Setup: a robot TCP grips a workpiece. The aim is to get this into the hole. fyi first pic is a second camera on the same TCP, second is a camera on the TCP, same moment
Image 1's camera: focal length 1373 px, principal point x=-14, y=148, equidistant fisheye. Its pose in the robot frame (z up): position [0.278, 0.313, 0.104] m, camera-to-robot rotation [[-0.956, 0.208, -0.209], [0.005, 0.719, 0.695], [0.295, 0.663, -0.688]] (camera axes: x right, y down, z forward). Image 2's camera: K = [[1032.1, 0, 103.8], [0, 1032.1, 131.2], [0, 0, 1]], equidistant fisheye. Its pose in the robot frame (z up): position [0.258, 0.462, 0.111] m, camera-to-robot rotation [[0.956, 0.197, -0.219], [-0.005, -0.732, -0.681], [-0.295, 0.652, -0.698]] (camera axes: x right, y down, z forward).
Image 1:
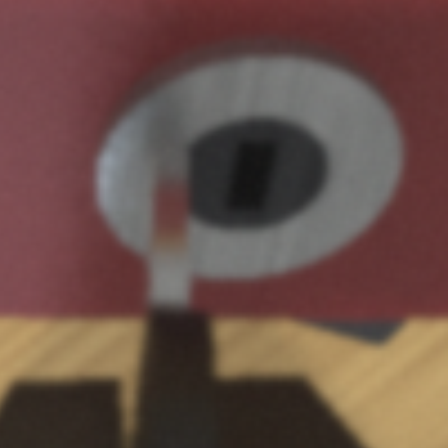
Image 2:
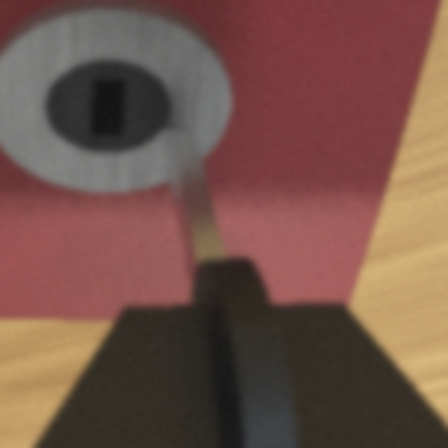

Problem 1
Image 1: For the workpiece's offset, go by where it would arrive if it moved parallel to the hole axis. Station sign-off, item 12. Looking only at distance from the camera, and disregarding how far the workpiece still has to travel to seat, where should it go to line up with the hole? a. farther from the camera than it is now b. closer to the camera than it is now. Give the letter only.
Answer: a

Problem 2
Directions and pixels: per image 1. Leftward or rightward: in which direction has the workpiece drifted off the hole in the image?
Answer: Leftward

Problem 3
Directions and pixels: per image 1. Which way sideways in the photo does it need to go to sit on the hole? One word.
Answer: right

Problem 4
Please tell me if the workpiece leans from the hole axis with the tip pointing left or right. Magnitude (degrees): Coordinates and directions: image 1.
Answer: Right, 6°
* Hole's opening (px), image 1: x=251, y=176
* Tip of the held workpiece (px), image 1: x=168, y=145
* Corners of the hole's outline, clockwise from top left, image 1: x=238, y=140, x=279, y=141, x=263, y=210, x=224, y=209
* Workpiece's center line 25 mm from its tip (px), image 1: x=164, y=405
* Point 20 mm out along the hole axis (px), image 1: x=287, y=373
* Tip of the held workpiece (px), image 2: x=176, y=136
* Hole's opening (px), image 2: x=108, y=108
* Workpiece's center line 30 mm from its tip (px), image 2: x=228, y=376
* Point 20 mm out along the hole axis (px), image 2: x=108, y=259
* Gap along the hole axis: 0.3 mm
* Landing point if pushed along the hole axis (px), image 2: x=176, y=134
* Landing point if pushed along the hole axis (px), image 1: x=168, y=142
